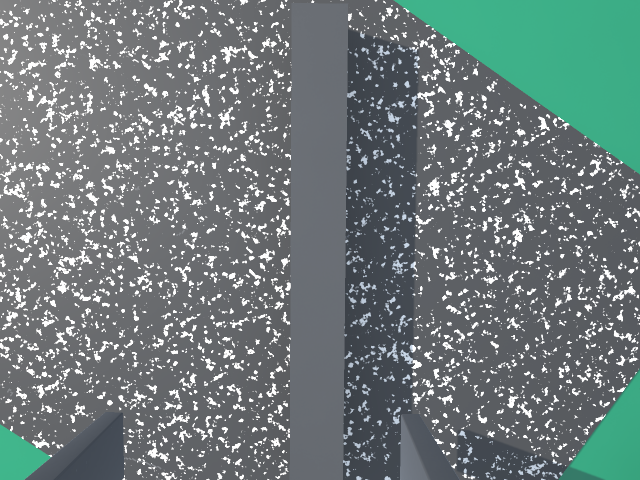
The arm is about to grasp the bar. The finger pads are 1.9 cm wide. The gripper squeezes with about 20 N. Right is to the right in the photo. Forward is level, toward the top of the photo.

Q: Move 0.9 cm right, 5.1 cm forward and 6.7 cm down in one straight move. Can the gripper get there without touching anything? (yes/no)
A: yes

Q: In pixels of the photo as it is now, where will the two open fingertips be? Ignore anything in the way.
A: (212, 243) and (392, 244)

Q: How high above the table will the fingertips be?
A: 1.5 cm

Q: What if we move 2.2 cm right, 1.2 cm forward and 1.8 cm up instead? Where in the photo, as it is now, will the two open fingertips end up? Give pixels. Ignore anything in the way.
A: (181, 436) and (509, 438)

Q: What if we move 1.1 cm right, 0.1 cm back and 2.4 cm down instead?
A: (189, 411) and (420, 412)

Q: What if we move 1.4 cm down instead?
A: (143, 421) and (392, 423)

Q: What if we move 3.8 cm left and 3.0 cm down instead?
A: (51, 399) and (273, 401)

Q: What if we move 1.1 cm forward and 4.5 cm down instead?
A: (176, 353) and (378, 354)

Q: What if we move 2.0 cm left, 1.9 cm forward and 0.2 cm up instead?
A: (42, 378) and (326, 380)
